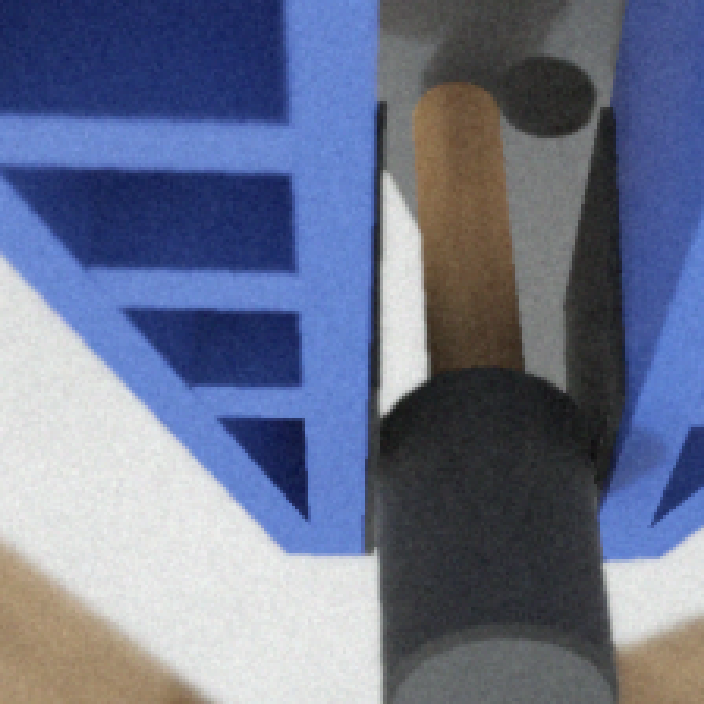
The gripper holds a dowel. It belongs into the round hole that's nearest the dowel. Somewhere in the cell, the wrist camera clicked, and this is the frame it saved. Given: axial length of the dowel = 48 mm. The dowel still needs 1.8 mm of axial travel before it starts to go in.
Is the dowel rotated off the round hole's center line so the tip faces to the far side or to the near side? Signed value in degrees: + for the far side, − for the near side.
+3
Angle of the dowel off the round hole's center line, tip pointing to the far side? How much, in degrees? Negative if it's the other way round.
+3
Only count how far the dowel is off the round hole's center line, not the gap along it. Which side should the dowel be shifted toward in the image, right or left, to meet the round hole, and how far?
Right, 5.4 mm
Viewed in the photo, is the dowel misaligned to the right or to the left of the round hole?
Left
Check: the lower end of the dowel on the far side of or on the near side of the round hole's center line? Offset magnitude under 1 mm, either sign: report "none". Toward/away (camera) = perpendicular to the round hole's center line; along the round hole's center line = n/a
Far side
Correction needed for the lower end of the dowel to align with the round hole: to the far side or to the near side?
Near side
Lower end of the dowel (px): [456, 118]
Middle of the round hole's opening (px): [546, 97]
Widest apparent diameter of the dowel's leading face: 86 px
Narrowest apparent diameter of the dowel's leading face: 71 px
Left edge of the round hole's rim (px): [496, 89]
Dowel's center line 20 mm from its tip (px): [472, 326]
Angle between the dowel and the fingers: 71 degrees
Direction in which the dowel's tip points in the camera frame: [-0.07, -0.72, 0.69]
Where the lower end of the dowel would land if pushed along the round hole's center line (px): [459, 101]
